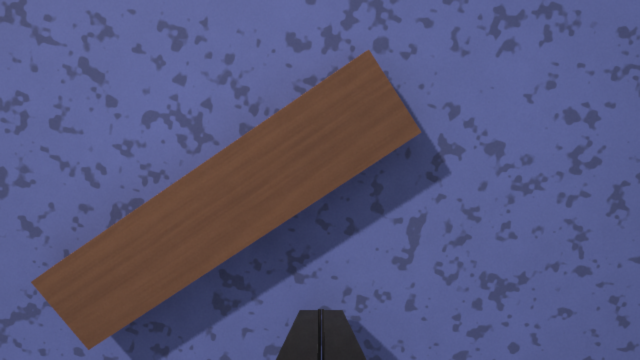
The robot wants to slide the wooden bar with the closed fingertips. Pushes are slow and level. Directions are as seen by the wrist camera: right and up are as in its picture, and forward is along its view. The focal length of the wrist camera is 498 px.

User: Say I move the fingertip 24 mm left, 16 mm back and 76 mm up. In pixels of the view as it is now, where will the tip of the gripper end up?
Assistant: (248, 100)

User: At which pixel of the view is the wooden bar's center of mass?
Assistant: (223, 204)

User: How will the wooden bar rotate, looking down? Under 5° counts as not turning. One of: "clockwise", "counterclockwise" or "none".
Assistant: counterclockwise

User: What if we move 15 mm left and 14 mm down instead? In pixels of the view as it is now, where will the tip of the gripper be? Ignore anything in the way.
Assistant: (279, 357)
